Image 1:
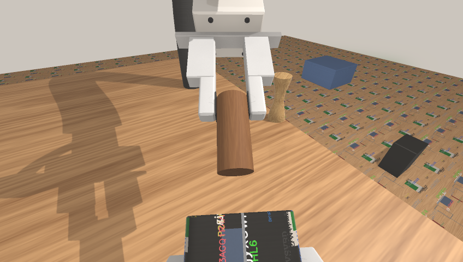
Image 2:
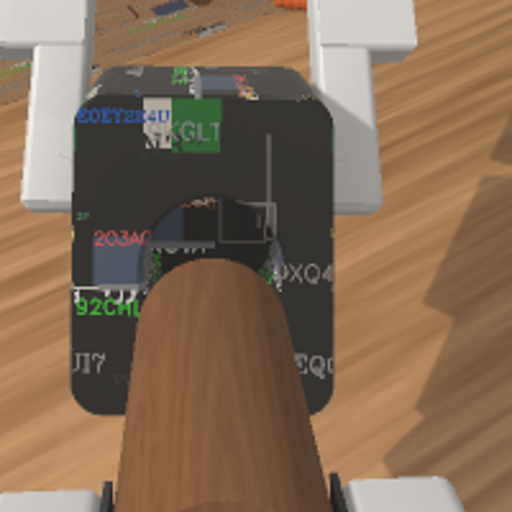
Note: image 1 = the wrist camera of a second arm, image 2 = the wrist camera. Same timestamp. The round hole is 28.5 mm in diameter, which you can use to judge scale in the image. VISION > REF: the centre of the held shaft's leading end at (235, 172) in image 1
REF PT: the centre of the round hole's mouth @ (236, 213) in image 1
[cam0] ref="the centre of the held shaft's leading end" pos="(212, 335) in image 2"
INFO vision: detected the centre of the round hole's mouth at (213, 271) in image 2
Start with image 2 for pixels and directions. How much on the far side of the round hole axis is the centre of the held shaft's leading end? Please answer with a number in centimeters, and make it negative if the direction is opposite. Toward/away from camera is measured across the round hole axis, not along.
0.05
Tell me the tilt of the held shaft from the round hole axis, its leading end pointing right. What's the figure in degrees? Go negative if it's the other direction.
0
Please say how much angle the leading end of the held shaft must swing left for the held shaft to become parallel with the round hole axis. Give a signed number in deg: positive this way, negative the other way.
0
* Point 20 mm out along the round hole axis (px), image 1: (234, 181)
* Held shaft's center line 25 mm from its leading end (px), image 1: (233, 139)
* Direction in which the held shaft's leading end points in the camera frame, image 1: [0.05, 0.90, -0.43]
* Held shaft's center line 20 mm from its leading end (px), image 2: (215, 400)
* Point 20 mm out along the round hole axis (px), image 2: (216, 316)
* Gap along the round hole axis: 2.61 cm
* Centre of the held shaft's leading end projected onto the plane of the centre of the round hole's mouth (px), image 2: (209, 273)
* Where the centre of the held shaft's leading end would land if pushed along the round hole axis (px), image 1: (237, 213)
